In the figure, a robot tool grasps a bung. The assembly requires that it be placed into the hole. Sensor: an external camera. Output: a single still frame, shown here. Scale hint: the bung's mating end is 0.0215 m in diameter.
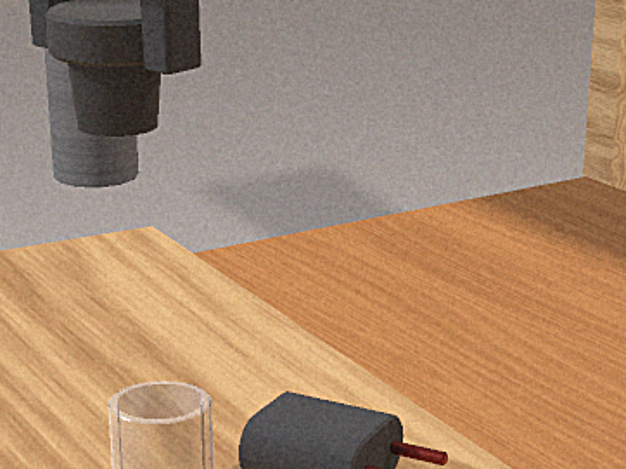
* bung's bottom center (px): [117, 126]
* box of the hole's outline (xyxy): [117, 383, 202, 419]
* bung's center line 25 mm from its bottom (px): [112, 19]
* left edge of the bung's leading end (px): [77, 127]
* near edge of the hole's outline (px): [161, 419]
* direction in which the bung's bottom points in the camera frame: [-0.01, 0.91, 0.42]
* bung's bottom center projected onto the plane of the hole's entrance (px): [133, 412]
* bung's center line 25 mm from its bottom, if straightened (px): [112, 19]

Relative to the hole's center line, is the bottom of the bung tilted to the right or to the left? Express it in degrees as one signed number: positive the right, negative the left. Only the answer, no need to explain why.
0.0

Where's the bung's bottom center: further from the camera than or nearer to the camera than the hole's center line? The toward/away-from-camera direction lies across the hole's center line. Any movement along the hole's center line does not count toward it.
nearer

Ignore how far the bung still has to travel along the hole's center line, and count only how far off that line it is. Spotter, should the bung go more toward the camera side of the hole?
No
